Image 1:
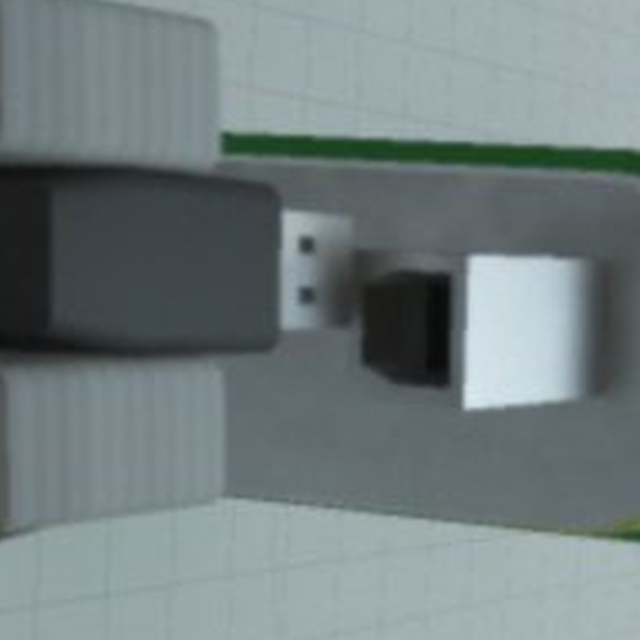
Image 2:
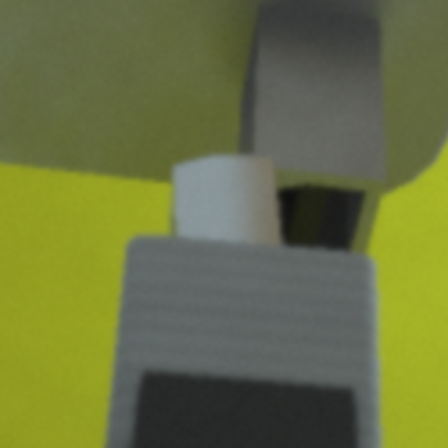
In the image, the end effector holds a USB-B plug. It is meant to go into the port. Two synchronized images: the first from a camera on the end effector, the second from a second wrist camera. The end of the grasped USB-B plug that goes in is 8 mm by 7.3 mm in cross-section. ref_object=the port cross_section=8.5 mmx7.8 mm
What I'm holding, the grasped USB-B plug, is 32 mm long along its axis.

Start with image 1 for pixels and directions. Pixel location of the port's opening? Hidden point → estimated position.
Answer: (406, 327)

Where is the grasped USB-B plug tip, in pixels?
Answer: (308, 272)

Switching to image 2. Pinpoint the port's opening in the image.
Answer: (308, 223)

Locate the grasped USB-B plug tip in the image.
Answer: (218, 192)

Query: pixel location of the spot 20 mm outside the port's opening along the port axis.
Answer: (305, 427)

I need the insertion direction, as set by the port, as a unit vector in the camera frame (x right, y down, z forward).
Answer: [-0.01, -0.60, 0.80]

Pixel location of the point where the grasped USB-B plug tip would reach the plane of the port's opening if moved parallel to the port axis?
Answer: (219, 178)

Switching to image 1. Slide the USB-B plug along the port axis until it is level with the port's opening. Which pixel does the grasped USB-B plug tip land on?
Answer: (321, 272)

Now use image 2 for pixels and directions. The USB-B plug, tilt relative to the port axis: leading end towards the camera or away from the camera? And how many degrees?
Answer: 1° away

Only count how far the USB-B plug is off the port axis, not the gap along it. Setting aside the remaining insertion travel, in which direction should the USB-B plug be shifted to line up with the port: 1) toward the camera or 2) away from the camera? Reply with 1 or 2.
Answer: 2

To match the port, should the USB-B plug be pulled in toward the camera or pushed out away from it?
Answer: Pushed out

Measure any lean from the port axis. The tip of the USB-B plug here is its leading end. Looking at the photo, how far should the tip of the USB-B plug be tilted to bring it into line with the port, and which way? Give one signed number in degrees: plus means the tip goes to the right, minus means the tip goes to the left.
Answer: 5°

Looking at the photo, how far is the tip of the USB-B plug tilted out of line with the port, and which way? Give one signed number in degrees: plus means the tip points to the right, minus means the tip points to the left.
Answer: -5°

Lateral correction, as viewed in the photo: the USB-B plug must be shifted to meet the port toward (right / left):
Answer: Right

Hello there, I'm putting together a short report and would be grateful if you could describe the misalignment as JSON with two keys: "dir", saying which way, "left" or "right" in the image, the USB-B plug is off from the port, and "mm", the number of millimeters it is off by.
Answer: {"dir": "left", "mm": 7}
